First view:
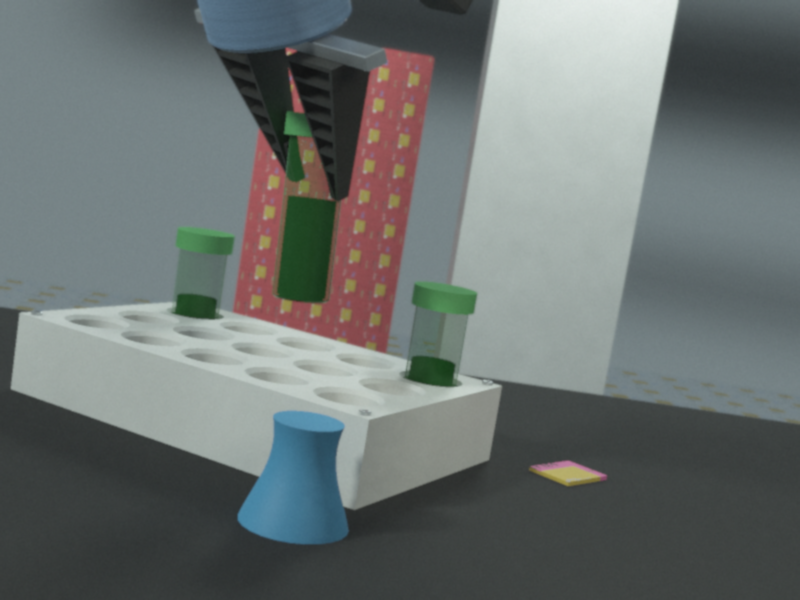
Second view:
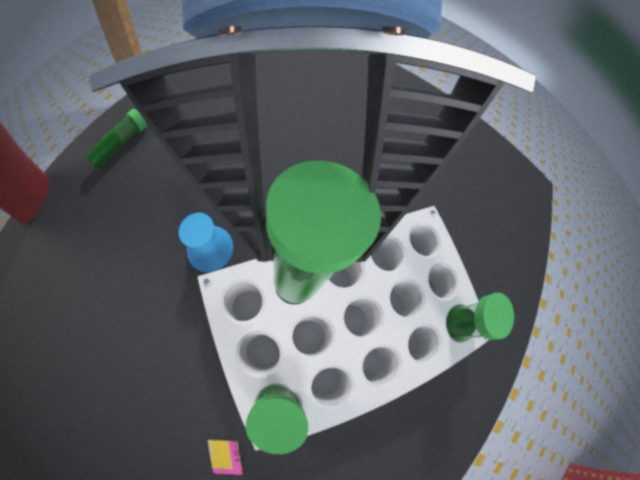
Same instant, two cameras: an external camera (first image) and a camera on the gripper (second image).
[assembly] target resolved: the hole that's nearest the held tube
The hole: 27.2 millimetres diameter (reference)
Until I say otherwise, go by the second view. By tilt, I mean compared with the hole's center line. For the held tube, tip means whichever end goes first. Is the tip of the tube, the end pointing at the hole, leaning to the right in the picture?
No
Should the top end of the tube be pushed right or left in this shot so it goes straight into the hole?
Left.
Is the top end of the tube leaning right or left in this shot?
Right.
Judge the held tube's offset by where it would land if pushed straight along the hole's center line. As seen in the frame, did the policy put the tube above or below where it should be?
Below
